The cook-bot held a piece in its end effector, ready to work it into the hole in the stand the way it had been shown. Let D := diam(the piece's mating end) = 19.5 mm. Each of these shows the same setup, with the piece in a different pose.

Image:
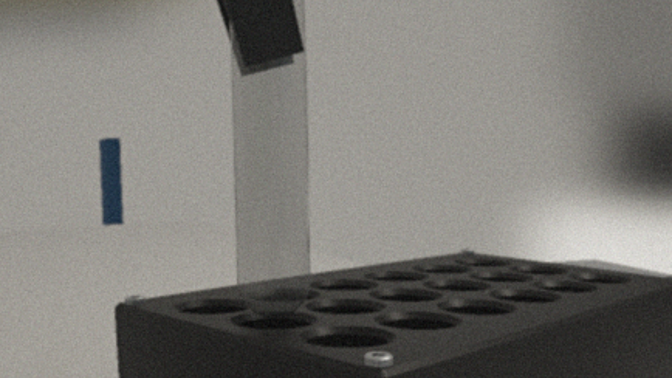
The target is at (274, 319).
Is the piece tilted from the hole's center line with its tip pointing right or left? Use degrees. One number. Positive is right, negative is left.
0
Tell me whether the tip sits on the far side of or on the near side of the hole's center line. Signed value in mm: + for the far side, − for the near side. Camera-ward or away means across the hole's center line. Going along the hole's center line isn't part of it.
0
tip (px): (274, 316)

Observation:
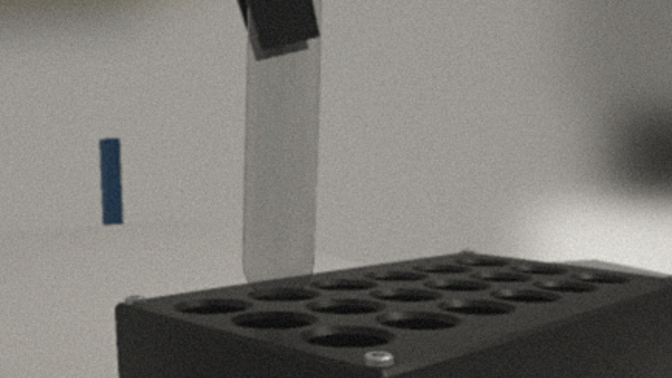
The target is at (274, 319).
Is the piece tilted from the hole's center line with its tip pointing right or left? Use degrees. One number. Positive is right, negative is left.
-3
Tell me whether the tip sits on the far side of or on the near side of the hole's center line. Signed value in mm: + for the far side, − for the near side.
4
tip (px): (276, 297)

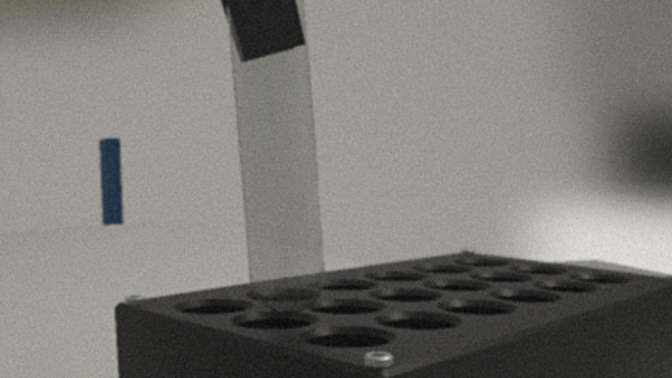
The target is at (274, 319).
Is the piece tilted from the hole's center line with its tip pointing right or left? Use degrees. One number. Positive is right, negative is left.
3
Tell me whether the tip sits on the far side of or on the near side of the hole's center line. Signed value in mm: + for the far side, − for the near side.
-5
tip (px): (289, 312)

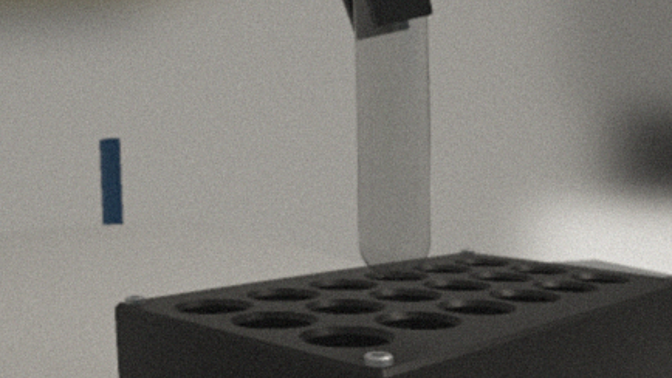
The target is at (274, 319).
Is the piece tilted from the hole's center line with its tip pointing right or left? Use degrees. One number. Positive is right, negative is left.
0
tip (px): (394, 276)

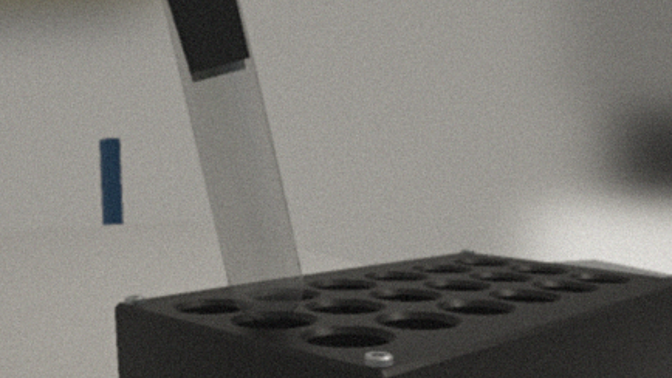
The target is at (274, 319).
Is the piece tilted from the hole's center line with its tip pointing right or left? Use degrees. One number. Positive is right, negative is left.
11
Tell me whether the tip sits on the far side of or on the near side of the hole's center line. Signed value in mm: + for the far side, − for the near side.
-2
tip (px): (274, 319)

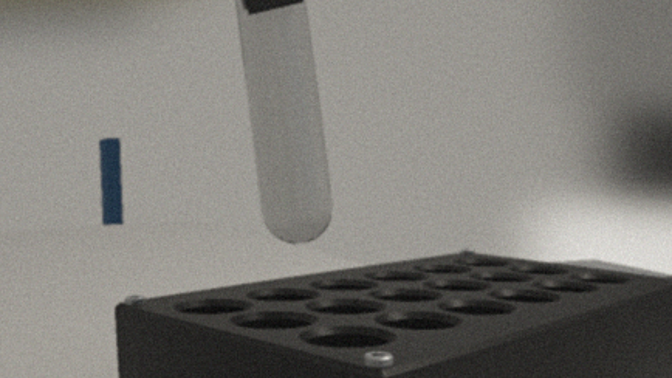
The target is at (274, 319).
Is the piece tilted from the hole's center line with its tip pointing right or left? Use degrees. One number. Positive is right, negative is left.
6
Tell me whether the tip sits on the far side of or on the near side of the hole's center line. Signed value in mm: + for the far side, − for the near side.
7
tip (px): (301, 243)

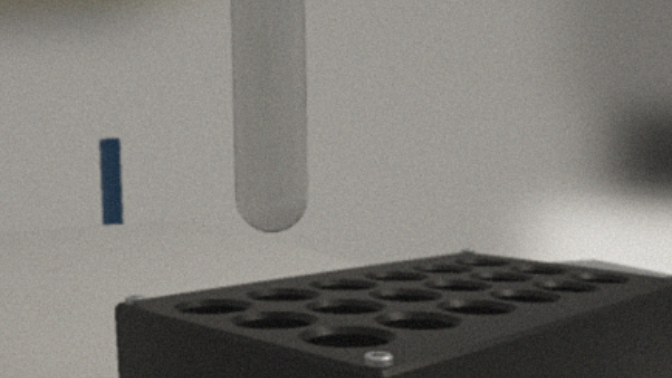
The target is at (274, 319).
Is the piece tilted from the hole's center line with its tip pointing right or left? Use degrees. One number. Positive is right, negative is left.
0
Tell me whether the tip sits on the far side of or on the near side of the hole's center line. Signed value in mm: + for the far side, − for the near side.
5
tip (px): (272, 231)

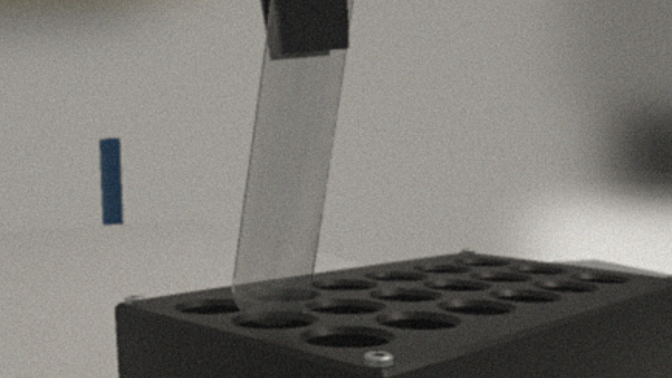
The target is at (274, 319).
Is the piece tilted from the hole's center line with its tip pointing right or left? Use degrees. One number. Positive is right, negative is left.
-9
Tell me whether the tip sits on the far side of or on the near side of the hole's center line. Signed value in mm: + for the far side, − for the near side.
-15
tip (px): (265, 323)
